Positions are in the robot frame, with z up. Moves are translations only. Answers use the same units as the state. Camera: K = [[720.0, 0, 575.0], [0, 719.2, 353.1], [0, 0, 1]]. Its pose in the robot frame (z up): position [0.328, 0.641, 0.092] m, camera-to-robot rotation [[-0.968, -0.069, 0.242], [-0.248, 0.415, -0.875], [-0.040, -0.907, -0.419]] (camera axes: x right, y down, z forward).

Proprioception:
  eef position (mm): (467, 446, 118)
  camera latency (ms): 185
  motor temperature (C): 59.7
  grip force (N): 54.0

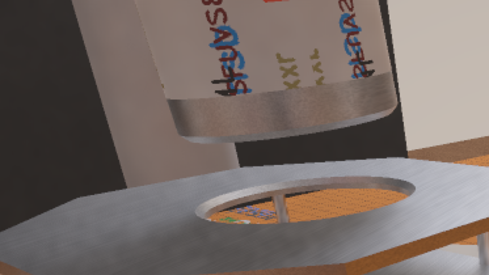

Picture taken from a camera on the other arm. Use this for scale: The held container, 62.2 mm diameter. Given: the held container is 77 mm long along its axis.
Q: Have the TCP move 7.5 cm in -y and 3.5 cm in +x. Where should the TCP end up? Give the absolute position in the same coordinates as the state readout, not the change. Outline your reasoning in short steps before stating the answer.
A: Now at (467, 446, 118)
Move by (35, -75, 0)
x: 467 + 35 = 502
y: 446 - 75 = 371
z: 118 + 0 = 118
Answer: (502, 371, 118)
